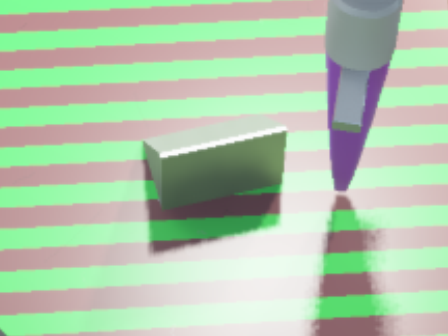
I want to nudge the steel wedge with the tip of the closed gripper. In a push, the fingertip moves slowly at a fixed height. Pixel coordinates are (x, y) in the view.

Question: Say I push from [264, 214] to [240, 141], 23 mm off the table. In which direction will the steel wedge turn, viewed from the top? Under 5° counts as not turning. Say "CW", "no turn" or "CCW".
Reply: CCW
